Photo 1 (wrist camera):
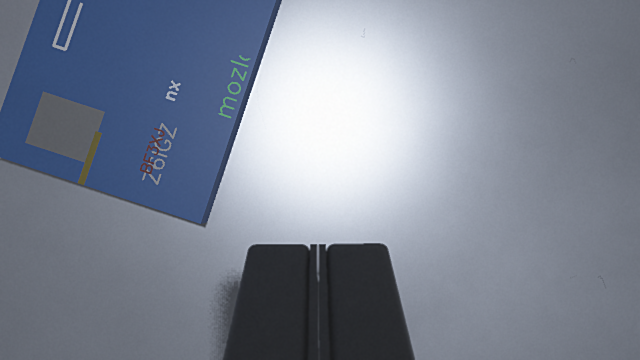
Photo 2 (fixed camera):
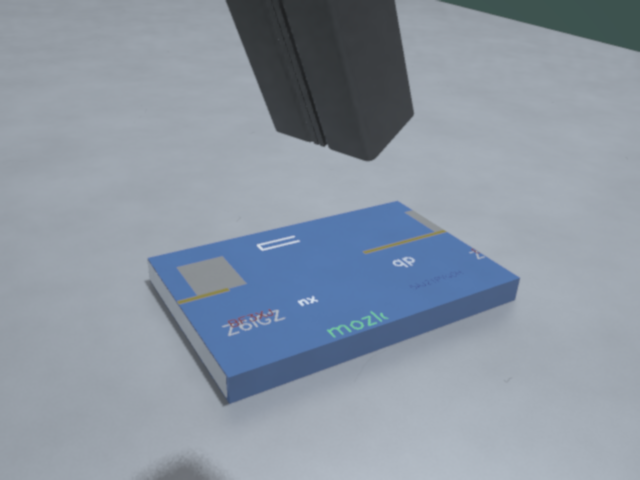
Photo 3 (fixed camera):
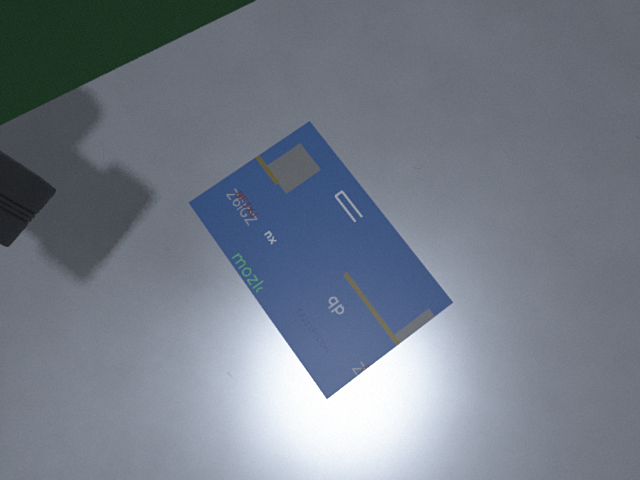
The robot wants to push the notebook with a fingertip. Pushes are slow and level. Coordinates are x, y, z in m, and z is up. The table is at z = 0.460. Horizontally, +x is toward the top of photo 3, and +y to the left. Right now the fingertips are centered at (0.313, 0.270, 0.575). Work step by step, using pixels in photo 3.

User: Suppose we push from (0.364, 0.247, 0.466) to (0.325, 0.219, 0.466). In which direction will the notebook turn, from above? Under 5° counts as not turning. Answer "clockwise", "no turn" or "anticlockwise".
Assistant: Center of mass: (317, 253)
Path: (177, 181) to (220, 241)
Looking along the push, its line passes 0.044 m right of the center of mass.
Pushing on the right turns it counterclockwise.
Answer: anticlockwise
